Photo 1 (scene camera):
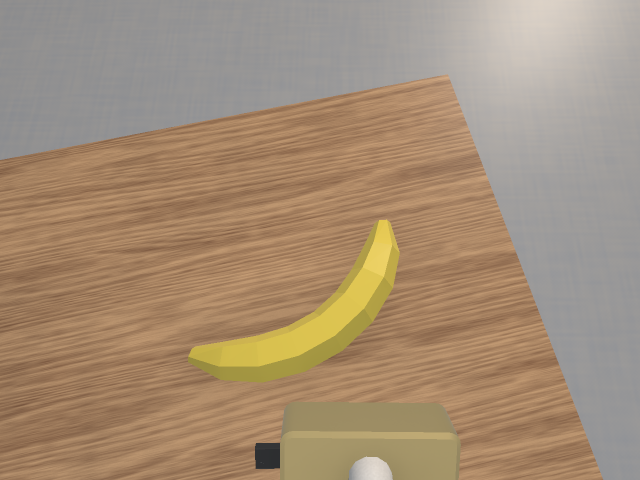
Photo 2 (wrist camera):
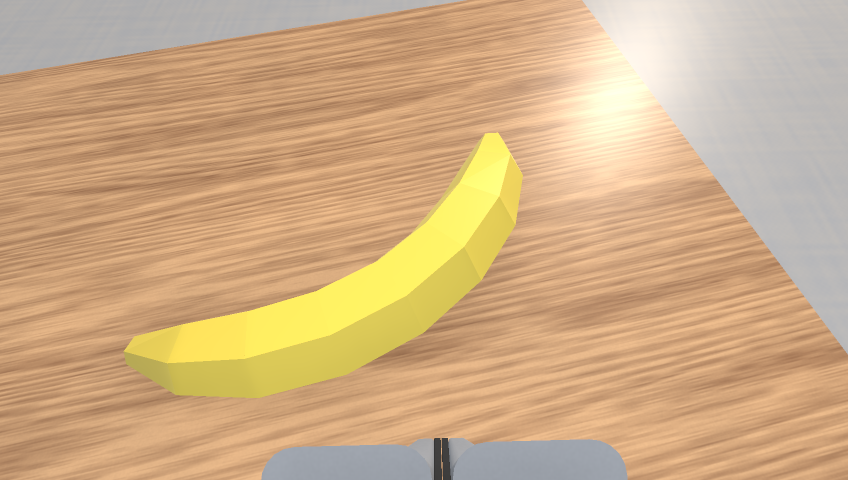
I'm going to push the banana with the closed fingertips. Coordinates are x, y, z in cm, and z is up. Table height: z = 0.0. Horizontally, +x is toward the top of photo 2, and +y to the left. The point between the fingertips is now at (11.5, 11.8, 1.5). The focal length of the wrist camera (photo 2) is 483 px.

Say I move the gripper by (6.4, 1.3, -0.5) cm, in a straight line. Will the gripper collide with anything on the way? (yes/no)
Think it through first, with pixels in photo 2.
Path of the gripper's tip: (441, 464) to (401, 272)
Height above the table: 1.5 cm to 1.0 cm
After 3.3 cm, a finger hits the banana at (397, 335).
Answer: yes
